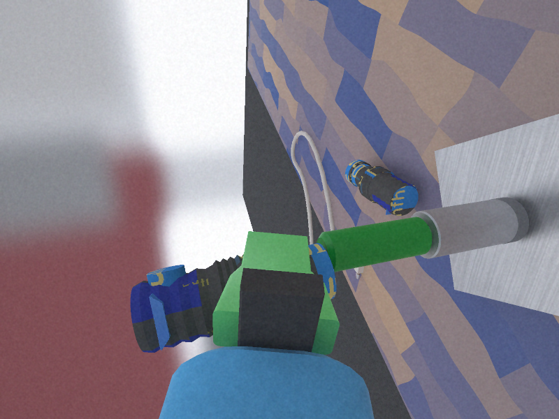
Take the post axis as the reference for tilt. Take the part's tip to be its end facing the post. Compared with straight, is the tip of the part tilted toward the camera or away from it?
The tip is tilted 3° toward the camera.
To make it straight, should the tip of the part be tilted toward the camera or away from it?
The tip should be tilted 3° away from the camera.
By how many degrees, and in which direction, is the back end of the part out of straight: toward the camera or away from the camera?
3°, away from the camera
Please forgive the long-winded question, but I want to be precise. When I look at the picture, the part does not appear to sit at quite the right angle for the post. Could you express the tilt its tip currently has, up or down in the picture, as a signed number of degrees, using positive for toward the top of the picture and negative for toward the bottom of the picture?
+3°
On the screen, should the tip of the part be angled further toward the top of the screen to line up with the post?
No
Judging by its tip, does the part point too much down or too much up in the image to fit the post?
up
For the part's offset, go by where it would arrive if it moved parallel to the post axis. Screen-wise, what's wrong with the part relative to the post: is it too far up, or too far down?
It's too far down on the screen.
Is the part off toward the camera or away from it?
toward
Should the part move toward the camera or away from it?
away
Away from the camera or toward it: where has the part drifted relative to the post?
Toward it
